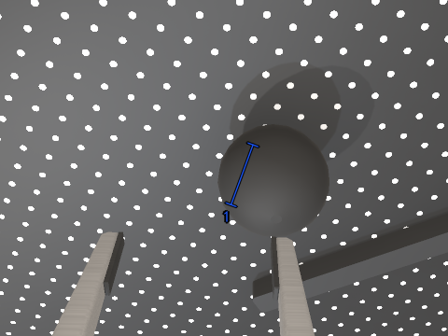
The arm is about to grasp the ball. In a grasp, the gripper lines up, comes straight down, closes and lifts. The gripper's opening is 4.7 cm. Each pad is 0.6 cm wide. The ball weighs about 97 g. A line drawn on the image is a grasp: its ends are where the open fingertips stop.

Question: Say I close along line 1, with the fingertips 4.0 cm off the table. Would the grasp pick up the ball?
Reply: No.
